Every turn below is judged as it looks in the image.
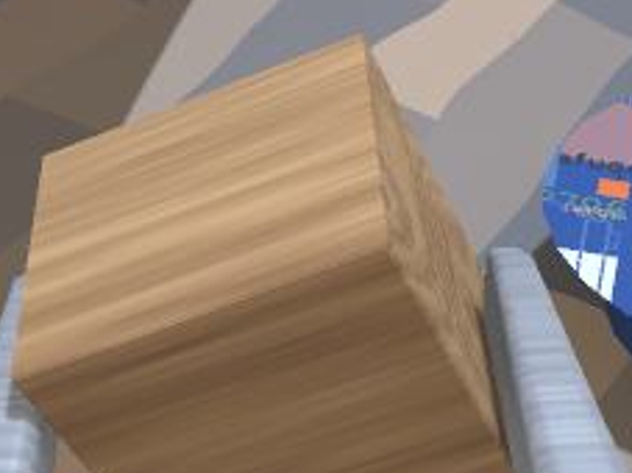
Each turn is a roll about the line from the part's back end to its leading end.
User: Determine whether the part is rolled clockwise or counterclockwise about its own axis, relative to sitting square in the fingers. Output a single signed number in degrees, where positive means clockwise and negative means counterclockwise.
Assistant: -23
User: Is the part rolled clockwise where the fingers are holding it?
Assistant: No
